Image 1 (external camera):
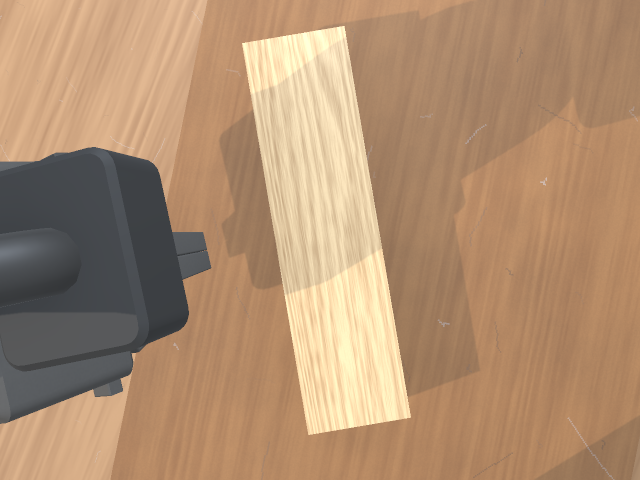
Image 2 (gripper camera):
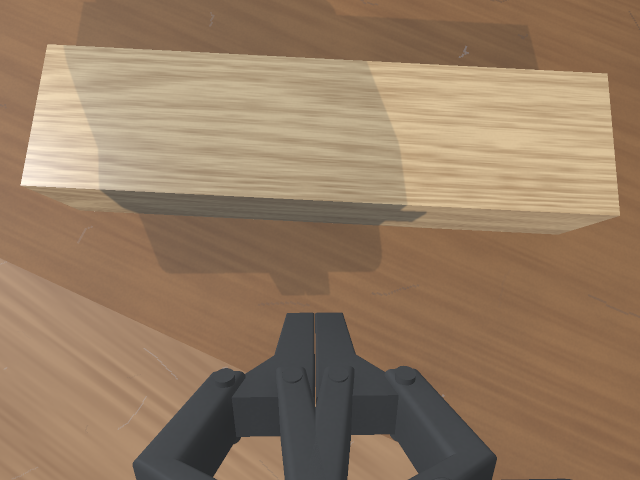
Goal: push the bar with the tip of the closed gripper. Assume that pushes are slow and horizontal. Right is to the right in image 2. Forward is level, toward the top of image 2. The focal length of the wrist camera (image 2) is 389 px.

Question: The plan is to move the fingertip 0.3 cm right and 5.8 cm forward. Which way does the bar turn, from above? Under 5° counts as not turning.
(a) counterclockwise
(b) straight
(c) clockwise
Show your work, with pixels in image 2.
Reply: The push goes from (314, 329) to (325, 148).
In image 2, it goes mostly up.
The center of mass is at (323, 147).
The push's line passes through the center of mass.
Pushing up, through the center of mass, slides it with almost no turn.
Answer: b
